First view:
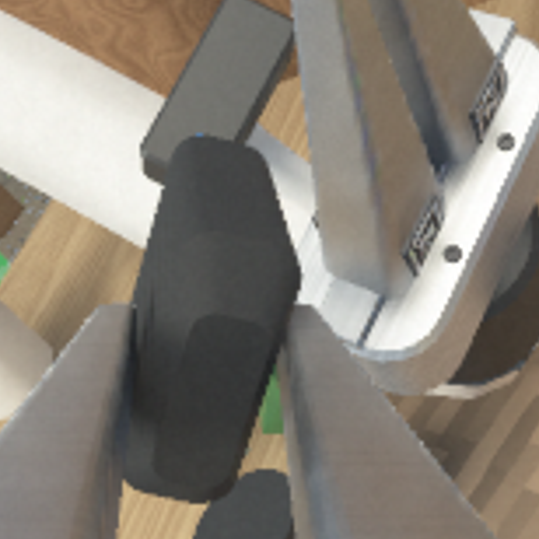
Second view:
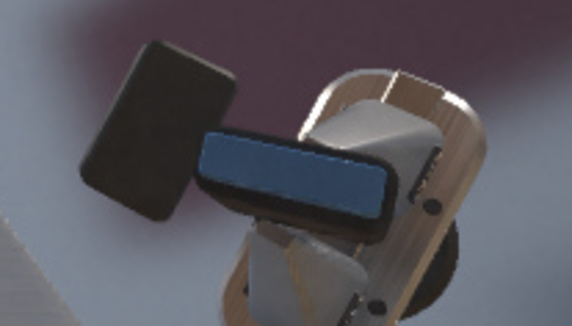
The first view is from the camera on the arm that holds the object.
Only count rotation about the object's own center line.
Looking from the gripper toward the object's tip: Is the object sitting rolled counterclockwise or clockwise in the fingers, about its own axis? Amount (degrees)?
Clockwise, 16°

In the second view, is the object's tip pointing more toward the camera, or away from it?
Toward
